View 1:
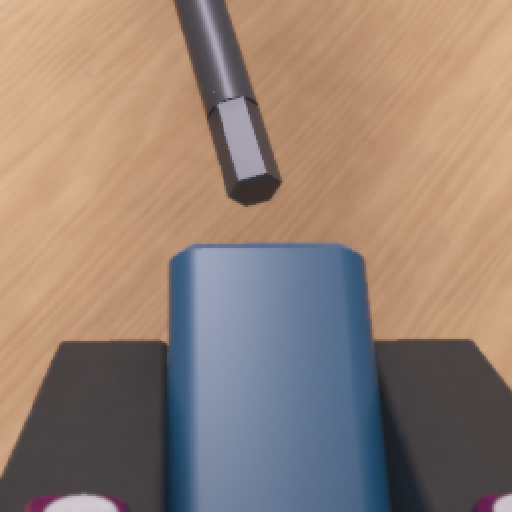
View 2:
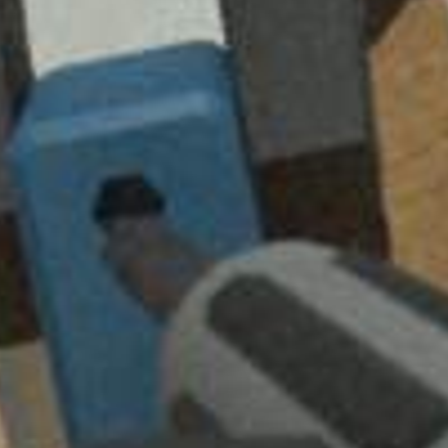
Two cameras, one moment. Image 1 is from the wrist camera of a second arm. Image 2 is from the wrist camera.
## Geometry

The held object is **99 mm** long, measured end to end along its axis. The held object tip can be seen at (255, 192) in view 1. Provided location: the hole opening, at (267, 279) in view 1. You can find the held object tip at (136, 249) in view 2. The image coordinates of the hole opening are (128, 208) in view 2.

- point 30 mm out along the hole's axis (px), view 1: (255, 40)
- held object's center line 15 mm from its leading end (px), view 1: (222, 78)
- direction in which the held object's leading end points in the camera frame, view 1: [0.20, 0.81, -0.54]
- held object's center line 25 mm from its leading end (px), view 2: (203, 303)
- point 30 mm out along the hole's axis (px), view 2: (115, 294)
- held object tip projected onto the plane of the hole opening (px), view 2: (140, 221)
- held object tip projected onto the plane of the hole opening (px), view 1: (260, 285)

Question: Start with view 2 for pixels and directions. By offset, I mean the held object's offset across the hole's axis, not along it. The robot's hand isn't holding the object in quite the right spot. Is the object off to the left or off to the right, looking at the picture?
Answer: It's off to the right.

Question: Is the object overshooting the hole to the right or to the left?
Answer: right

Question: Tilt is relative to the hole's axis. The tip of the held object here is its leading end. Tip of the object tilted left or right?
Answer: Left

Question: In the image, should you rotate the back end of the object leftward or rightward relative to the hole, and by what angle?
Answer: Leftward, 11°

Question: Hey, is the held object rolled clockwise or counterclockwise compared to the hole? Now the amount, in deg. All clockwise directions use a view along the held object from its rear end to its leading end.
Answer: 9° clockwise

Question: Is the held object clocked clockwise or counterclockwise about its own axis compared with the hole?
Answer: clockwise

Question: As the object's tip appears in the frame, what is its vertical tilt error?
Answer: Tip tilted down

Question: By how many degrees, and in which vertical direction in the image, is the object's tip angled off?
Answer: 3° down

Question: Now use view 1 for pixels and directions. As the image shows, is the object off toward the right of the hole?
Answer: No

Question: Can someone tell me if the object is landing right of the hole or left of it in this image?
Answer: It's landing left of it.
